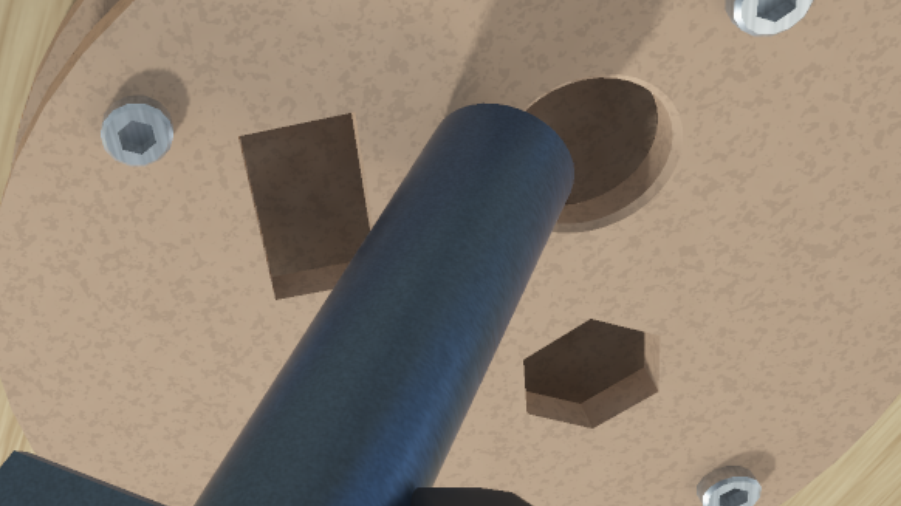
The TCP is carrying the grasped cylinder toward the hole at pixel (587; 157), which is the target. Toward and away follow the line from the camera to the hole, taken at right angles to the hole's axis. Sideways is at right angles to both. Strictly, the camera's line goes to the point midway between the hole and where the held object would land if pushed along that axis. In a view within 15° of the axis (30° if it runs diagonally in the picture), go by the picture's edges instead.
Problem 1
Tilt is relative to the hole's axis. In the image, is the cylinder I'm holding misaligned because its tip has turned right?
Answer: Yes

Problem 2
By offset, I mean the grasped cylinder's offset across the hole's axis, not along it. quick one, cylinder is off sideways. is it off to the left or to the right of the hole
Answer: to the left

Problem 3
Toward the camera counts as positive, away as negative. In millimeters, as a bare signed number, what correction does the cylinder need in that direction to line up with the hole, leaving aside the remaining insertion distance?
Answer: -7.2
